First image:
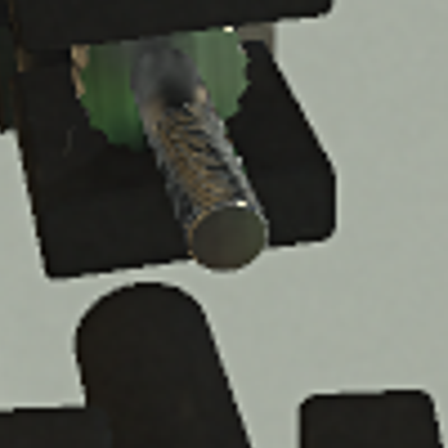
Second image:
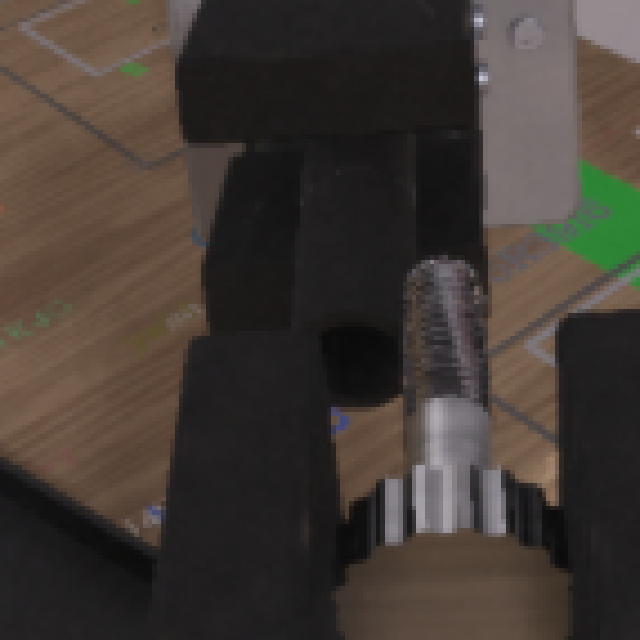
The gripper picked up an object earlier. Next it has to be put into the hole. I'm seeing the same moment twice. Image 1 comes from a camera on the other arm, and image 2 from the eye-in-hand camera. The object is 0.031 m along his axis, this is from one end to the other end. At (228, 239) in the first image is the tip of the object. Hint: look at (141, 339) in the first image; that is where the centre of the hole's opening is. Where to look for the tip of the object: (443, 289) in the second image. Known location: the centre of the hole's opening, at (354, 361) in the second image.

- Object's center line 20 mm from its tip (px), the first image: (176, 110)
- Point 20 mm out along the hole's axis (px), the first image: (101, 199)
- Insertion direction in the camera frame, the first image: [0.18, 0.58, -0.79]
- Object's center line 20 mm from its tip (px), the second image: (450, 483)
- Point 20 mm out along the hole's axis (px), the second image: (349, 555)
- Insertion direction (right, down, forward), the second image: [0.01, -0.60, 0.80]
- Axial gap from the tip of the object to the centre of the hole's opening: 0.6 mm
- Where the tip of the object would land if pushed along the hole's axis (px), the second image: (443, 284)
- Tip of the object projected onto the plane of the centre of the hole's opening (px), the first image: (230, 243)
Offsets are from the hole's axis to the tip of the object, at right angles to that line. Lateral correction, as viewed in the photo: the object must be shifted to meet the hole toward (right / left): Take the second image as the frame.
Left
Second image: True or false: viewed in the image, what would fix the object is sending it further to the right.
False
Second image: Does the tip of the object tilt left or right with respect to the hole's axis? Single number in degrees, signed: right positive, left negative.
0
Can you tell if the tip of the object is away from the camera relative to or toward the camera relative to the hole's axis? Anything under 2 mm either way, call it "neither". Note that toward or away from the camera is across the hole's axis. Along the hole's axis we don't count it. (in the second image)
Toward
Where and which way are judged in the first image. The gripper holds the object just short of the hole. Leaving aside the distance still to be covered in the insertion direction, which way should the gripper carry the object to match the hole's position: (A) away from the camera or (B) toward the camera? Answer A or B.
A
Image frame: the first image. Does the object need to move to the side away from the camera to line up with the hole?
Yes
